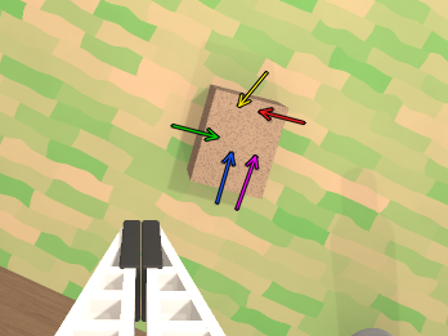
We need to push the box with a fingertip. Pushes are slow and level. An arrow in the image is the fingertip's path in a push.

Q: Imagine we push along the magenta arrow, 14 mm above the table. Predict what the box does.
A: It slides, and turns counterclockwise by about 25° (seen from above).
